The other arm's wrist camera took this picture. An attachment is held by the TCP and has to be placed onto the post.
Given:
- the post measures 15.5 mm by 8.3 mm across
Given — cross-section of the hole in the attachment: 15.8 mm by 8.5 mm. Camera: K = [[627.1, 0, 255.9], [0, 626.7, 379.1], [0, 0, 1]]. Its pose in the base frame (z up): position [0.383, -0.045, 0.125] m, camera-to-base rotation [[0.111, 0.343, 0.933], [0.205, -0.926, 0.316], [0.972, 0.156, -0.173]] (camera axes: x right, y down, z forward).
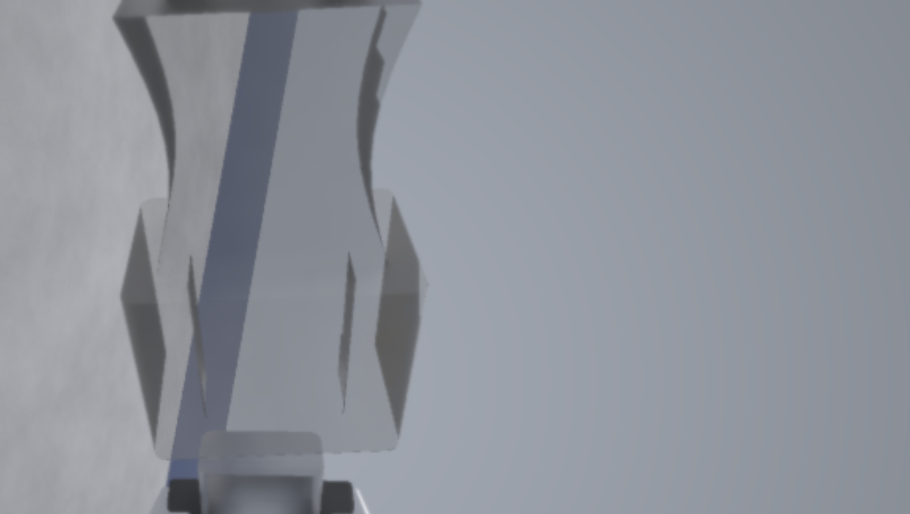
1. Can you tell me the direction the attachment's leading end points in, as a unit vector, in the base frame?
[0.89, -0.45, 0.03]

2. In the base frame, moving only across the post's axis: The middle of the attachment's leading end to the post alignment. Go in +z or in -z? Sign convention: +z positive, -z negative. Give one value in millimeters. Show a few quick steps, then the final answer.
Move right ≈ -1.3 mm, along [0.10, 0.18, 0.98]
Move away from the camera ≈ 1.2 mm, along [0.56, 0.80, -0.21]
z: -1.3 × 0.98 + 1.2 × -0.21 = -1.5 mm
Answer: -1.5

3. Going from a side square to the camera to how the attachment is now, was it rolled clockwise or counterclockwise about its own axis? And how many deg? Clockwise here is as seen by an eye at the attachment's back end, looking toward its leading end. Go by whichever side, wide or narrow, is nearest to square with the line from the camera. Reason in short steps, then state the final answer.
Across its leading end, its midline runs from [161, 399] to [385, 390]
Square to the camera, that would run from [161, 397] to [385, 392]
So it's rolled about 2° counterclockwise
Answer: counterclockwise, 2 deg

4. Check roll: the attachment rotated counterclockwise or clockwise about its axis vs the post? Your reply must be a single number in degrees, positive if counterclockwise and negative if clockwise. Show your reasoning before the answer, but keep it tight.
Across its leading end, its midline runs from [161, 399] to [385, 390]
Matched to the post, that would run from [161, 396] to [386, 392]
So it's rolled about 2° counterclockwise
Answer: 2

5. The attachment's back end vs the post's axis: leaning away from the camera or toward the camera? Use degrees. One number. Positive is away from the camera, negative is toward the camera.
-8

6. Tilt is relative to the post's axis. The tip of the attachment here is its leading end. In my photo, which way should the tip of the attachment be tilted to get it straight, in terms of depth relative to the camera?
Toward the camera

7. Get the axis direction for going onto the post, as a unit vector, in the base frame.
[0.82, -0.57, 0.02]

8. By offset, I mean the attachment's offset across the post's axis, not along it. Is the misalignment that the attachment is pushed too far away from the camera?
No

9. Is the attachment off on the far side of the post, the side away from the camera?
No

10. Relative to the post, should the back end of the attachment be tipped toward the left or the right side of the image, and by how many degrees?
Toward the right side, 2 degrees

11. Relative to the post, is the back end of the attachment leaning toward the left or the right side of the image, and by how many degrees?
Toward the left side, 2 degrees

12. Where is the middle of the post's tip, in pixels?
[261, 452]

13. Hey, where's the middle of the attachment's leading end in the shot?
[273, 394]

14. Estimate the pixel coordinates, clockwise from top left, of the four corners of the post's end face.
[202, 430], [320, 431], [325, 476], [196, 474]

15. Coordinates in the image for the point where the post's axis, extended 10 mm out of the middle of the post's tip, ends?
[261, 388]

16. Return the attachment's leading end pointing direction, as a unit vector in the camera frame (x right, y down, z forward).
[0.03, 0.73, 0.69]

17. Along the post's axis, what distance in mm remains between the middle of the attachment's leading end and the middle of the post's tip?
10.0 mm
